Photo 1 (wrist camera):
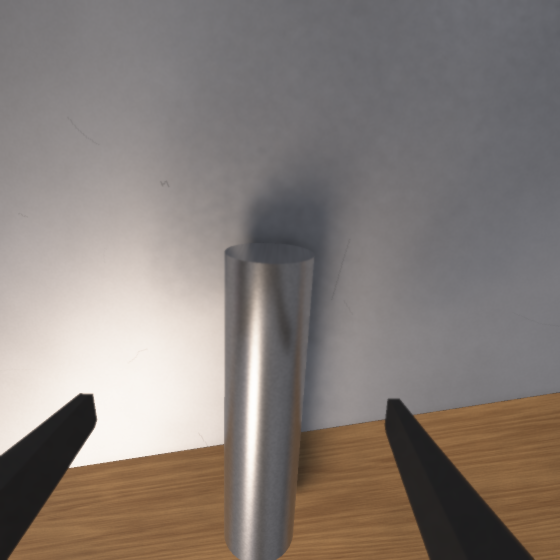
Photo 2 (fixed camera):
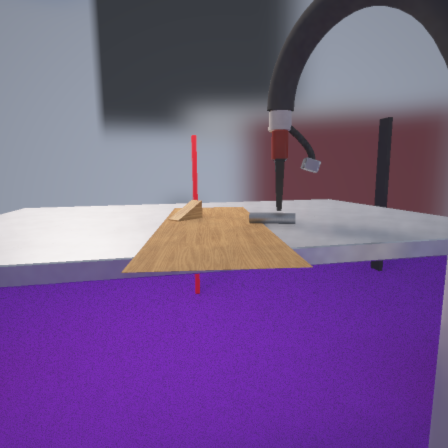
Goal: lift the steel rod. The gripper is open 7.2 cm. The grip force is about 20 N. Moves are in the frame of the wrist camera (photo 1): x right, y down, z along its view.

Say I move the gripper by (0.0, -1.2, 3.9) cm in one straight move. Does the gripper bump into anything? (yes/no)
yes
